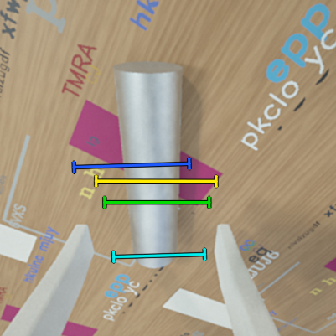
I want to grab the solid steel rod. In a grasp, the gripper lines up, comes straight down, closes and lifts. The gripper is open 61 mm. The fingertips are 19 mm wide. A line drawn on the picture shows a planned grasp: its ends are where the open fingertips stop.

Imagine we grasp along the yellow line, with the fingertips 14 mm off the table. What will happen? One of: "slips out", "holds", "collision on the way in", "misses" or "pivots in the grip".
holds
